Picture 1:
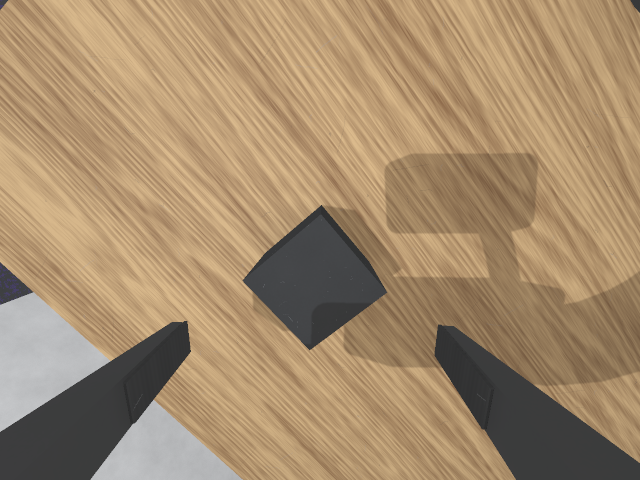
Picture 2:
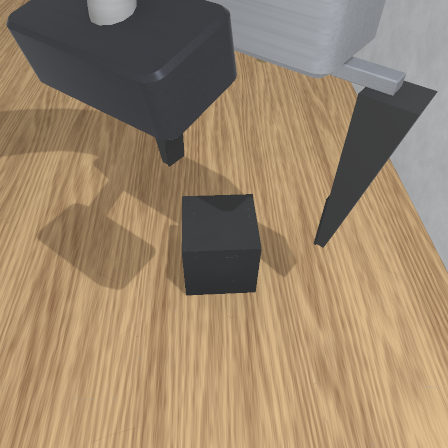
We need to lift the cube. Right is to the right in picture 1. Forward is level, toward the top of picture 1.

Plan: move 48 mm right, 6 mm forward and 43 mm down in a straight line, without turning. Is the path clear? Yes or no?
No
